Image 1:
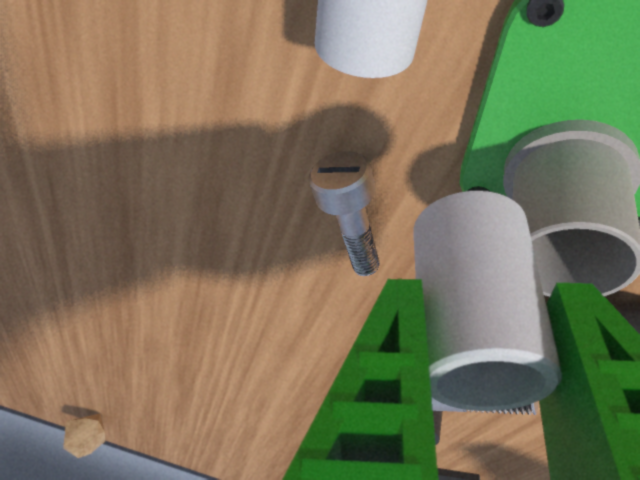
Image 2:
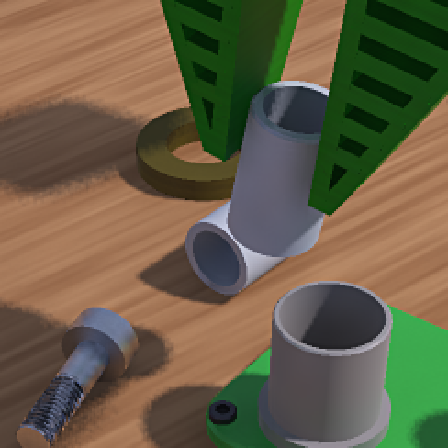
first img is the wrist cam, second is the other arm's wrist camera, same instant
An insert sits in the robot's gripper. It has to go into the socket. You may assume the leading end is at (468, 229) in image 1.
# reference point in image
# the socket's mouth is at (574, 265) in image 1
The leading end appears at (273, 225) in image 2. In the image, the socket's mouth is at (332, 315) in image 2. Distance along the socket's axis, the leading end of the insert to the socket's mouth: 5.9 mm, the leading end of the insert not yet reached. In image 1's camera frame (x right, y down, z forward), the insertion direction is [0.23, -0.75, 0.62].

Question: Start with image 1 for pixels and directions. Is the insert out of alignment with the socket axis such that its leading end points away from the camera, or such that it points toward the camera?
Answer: toward
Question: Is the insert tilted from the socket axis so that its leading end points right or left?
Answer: left
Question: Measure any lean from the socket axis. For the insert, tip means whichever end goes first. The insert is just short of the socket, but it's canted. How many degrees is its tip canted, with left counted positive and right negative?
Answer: +10°
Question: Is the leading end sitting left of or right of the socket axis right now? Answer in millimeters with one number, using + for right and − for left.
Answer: -17.7
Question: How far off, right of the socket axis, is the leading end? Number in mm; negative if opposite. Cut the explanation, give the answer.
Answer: -17.7
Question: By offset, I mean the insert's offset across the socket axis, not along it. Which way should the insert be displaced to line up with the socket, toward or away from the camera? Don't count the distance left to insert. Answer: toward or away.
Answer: away
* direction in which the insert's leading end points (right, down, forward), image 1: [0.06, -0.77, 0.64]
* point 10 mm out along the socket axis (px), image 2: (336, 273)
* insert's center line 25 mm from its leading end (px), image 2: (297, 123)
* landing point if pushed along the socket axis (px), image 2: (271, 249)
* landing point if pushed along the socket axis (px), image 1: (471, 204)
